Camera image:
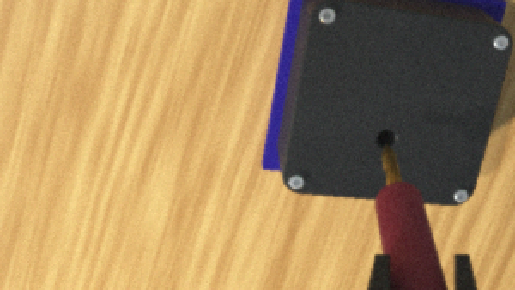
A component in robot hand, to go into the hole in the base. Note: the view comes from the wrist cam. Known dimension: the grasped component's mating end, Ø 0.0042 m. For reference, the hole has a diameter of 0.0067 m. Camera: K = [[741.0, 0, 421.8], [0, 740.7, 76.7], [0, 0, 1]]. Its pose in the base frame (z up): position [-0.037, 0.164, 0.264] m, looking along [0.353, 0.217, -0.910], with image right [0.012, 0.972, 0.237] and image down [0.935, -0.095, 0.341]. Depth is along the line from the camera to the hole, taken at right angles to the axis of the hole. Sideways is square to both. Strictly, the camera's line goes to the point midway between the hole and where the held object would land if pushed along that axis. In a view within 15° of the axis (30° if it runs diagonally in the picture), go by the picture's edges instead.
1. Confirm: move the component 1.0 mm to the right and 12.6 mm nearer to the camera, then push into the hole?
No. That move goes the wrong way. Swing the component's rear end 5.5° to the right, pivoting on its tip. Move the component 1.0 mm to the right and 12.6 mm further from the camera. Then push it straight in.
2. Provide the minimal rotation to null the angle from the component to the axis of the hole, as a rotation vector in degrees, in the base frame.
[-5, -1, 0]
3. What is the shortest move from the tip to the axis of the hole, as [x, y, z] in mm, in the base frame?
[11.5, 5.3, 0.0]
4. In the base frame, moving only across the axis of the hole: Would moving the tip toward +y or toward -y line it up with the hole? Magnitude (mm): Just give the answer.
+y, 5.3 mm
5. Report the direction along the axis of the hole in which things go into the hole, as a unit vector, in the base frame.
[0.00, 0.00, -1.00]
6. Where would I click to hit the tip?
[386, 145]
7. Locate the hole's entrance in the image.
[386, 139]
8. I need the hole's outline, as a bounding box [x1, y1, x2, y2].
[377, 130, 396, 148]
